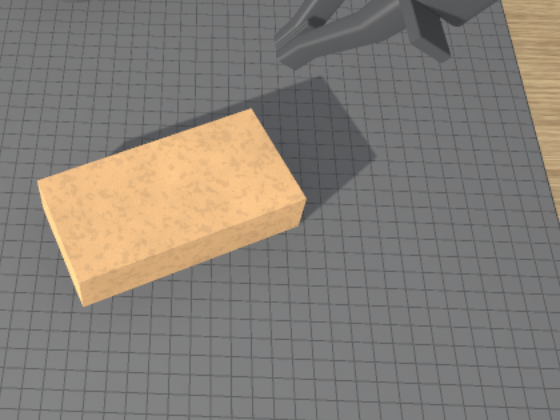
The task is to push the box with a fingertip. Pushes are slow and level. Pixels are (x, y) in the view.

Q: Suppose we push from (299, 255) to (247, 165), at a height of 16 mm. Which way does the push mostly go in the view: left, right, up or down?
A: up

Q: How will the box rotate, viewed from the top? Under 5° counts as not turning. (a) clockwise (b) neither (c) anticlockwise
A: c
